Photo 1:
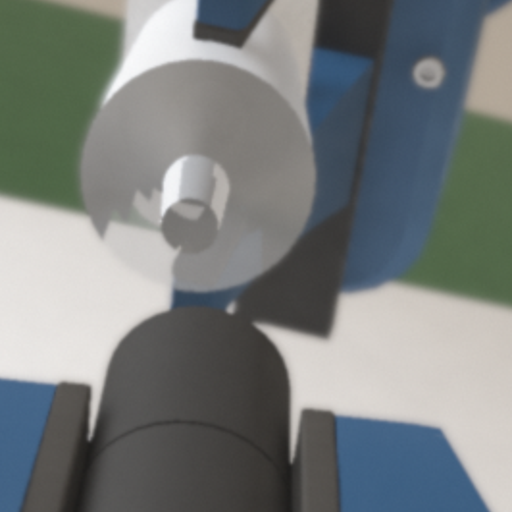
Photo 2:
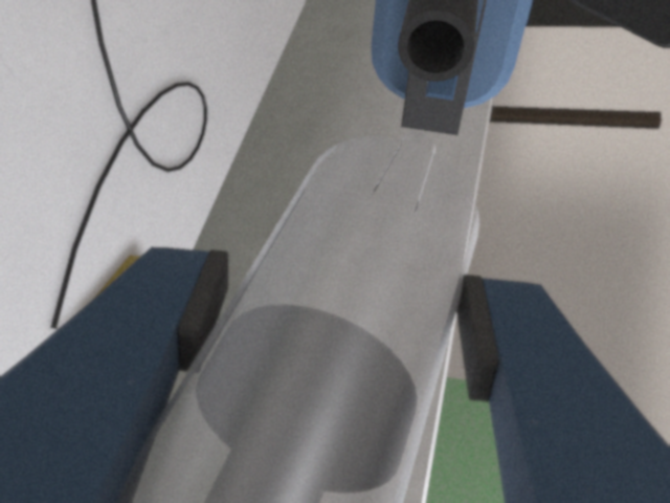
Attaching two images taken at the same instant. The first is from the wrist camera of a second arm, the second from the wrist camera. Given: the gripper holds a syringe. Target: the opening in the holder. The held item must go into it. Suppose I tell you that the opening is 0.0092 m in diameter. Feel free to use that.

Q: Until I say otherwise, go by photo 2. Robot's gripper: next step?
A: Tilt the syringe's back end 7.9° right, pivoting on its leading end. Move the syringe 2.1 mm toward the camera. Then guide it straight in.

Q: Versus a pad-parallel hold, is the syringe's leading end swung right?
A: yes
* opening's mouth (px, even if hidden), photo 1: (197, 389)
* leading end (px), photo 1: (189, 226)
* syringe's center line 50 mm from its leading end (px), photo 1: (209, 105)
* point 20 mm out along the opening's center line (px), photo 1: (212, 257)
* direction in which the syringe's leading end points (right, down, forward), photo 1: [-0.02, 0.40, -0.92]
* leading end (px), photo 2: (418, 146)
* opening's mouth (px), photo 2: (435, 47)
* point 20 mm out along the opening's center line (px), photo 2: (424, 112)
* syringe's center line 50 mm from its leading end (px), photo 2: (286, 449)
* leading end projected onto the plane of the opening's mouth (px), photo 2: (433, 59)
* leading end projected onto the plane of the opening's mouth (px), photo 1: (165, 385)

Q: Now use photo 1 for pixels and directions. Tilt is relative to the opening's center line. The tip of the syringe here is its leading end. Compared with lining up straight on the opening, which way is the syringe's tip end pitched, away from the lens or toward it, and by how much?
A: Toward the lens, 7.9°

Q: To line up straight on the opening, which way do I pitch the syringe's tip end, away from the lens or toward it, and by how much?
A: Away from the lens, 7.9°
